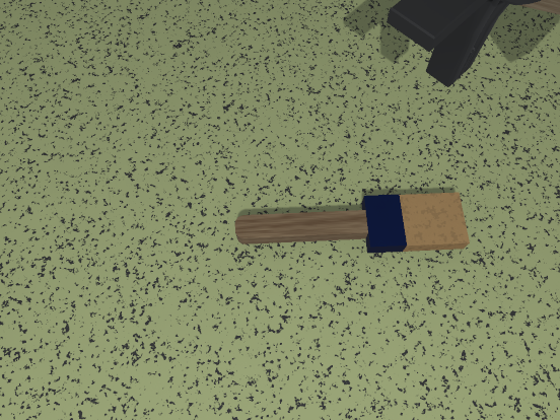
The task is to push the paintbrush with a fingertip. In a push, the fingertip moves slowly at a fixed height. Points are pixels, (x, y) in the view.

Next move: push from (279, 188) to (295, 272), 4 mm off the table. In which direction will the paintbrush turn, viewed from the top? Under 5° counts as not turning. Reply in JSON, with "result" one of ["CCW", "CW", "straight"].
{"result": "CCW"}
